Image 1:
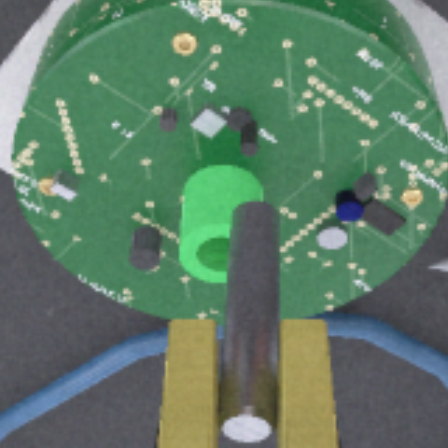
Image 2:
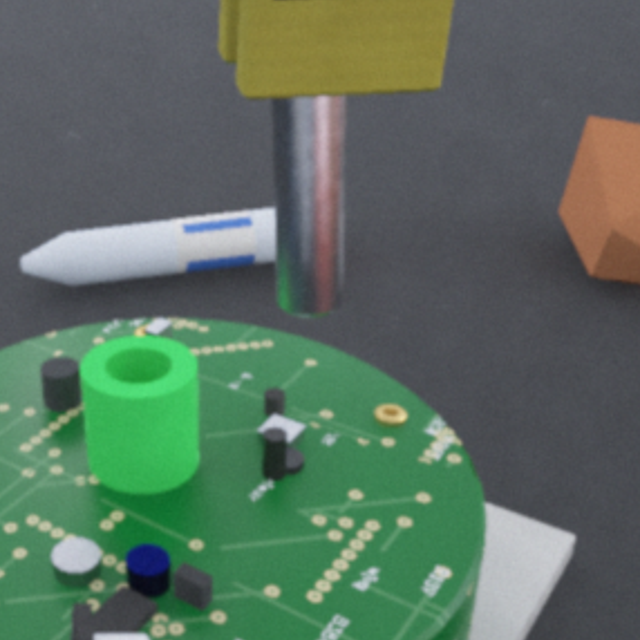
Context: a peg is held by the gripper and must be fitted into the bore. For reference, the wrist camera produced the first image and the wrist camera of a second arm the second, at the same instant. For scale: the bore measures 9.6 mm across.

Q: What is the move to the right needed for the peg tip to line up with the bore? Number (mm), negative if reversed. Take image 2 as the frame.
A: -23
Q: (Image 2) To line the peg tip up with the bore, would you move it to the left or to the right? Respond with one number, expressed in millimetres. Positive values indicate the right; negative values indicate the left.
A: -23
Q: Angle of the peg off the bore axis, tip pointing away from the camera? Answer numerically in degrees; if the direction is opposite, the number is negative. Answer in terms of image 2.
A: -2
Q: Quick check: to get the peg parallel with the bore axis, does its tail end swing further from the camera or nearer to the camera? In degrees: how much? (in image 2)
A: nearer, 2°
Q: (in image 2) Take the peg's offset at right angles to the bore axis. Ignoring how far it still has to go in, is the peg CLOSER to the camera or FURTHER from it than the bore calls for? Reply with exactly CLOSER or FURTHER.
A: CLOSER
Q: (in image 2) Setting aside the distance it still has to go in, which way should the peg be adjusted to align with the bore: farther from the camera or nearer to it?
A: Farther
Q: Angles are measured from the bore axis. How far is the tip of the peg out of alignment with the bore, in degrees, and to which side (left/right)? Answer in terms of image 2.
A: 2 degrees, right
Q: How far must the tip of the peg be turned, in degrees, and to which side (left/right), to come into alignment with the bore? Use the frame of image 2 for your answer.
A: 2 degrees, left
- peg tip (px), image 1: (256, 214)
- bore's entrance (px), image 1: (221, 254)
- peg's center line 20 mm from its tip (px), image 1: (251, 313)
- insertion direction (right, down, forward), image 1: [0.00, -0.60, 0.80]
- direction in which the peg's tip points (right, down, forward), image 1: [0.04, -0.63, 0.77]
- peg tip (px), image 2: (309, 306)
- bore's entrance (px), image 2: (138, 365)
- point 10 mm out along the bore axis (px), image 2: (135, 303)
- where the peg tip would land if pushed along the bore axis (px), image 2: (305, 380)
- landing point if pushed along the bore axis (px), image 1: (255, 168)
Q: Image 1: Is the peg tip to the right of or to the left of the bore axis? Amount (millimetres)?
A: right, 6 mm
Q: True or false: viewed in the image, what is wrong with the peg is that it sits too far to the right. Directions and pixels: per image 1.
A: True
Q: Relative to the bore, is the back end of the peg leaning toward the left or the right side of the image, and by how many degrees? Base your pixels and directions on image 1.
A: Toward the left side, 2 degrees
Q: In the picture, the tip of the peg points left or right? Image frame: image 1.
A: right
